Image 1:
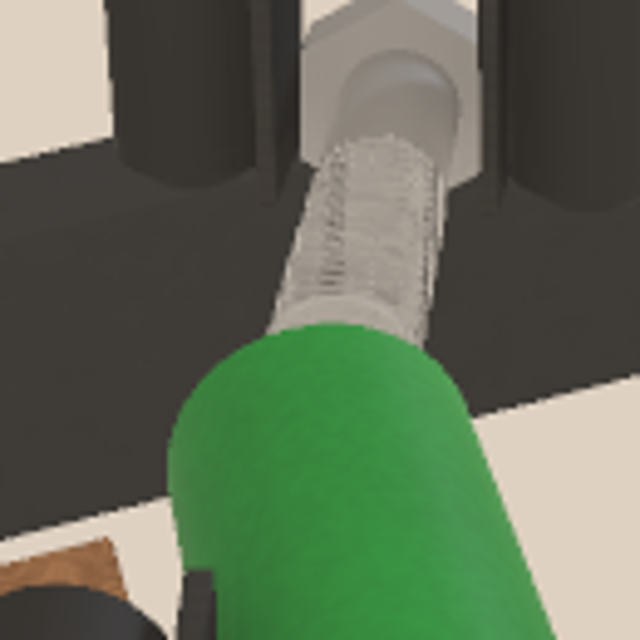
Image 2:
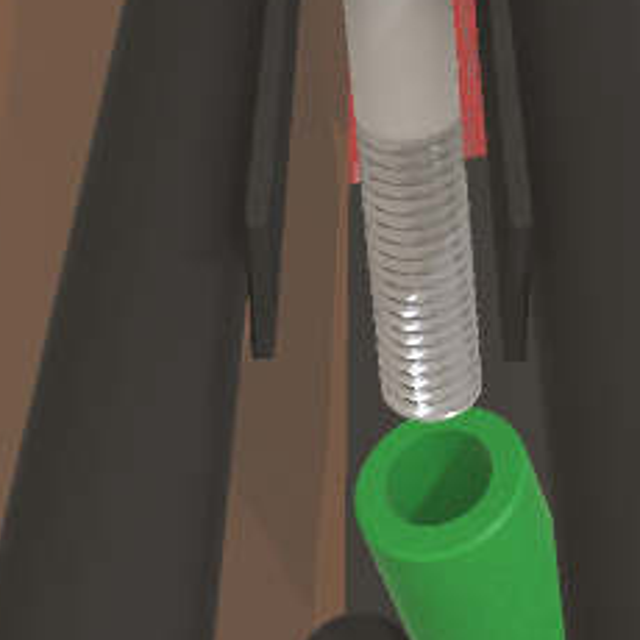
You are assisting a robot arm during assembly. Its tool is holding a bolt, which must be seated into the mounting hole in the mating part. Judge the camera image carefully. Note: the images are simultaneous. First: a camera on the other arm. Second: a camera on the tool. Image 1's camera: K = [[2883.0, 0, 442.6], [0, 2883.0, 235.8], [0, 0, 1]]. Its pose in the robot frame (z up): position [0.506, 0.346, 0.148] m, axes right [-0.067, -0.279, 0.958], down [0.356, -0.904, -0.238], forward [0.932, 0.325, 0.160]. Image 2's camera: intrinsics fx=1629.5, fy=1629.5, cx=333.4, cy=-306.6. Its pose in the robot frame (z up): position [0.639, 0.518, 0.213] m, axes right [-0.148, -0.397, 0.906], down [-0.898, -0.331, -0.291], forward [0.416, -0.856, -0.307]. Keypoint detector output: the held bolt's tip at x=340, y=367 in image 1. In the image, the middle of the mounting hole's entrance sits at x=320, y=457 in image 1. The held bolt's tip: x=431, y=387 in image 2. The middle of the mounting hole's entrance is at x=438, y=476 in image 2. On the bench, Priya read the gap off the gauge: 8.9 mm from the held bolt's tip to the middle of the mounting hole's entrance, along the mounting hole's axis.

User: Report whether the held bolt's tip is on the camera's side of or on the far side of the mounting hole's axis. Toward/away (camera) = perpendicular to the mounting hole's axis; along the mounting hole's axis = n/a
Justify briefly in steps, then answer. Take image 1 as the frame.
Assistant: Image 1: tip at x=340, y=367, mounting hole at x=320, y=457
Image 2: tip at x=431, y=387, mounting hole at x=438, y=476
Let g be the gap along the axis, d the offset away from image 1's camera, and s the offset to the right in image 1
s ≈ 2.2 mm
In image 1 it looks 4.0 mm out along the axis: 0.51 g - 0.86 d + 0.01 s = 4.0
In image 2 it looks 5.9 mm out along the axis: 0.7 g + 0.62 d - 0.36 s = 5.9
Solving: g = 9.0 mm, d = 0.7 mm
So: Far side

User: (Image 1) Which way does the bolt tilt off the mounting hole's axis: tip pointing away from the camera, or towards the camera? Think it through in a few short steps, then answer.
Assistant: Tip at x=340, y=367
30 mm back along its center line: x=385, y=169
If it were straight, that would be at x=265, y=131
The difference has a component of 63.3 px away from the camera
At about 15.3 px/mm, that's 63.3 / 15.3 = 4.1 mm
Its tail end leans asin(4.1 / 30) = 8° that way, so its tip points towards the camera
So: Towards

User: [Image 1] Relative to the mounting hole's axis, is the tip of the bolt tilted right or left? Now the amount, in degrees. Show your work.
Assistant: Tip at x=340, y=367
30 mm back along its center line: x=385, y=169
If it were straight, that would be at x=265, y=131
The difference has a component of 103.7 px right
At about 16.86 px/mm, that's 103.7 / 16.86 = 6.2 mm
Its tail end leans asin(6.2 / 30) = 12° that way, so its tip points left
So: Left, 12 degrees
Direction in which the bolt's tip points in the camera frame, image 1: [-0.06, 0.35, -0.93]
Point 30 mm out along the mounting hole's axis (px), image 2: x=315, y=187
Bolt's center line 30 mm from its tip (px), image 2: x=401, y=46
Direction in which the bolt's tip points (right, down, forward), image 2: [0.09, 0.95, 0.30]
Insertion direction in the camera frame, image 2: [0.32, 0.88, 0.35]
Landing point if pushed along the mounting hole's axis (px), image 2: x=465, y=469
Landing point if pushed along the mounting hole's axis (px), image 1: x=367, y=455

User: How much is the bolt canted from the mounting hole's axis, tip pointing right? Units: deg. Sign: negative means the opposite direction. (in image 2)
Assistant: -14

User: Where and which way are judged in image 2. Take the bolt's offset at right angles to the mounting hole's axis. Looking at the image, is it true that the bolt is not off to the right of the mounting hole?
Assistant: No

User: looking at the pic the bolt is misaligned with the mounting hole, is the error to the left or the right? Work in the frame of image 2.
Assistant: to the right
